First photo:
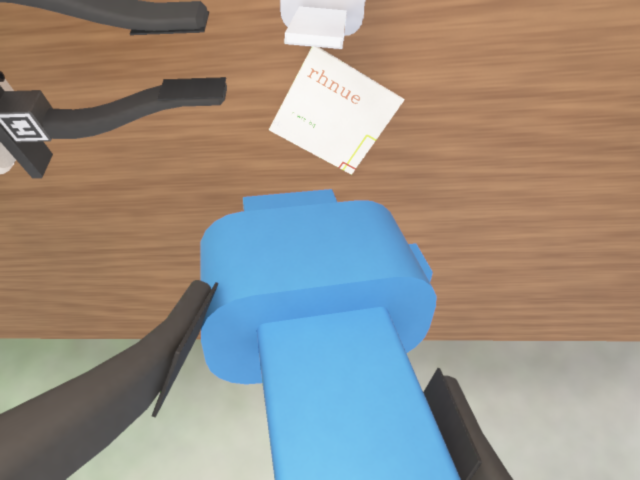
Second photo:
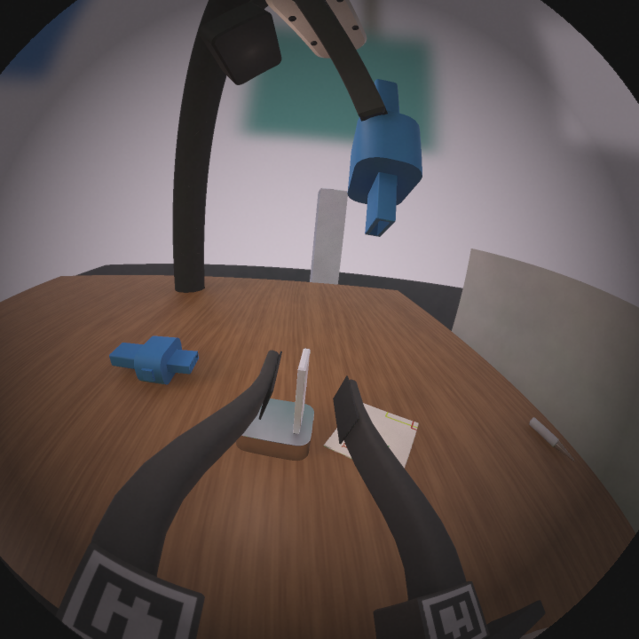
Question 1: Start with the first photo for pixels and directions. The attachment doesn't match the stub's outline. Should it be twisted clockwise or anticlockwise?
clockwise
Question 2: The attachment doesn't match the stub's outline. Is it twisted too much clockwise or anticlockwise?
anticlockwise
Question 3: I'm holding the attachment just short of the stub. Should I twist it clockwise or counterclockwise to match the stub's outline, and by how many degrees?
Clockwise, 1.9 degrees.
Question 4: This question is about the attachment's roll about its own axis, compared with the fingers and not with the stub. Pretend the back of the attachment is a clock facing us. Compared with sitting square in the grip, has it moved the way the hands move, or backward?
It has moved backward, 21.0°.
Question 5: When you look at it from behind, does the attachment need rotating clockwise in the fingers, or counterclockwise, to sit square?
clockwise
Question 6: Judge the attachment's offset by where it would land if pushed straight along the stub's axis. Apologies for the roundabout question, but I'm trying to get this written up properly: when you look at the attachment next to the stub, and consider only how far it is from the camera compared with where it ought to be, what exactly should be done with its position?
Move it closer to the camera
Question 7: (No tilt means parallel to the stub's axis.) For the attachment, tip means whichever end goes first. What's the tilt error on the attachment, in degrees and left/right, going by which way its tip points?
16.1° left
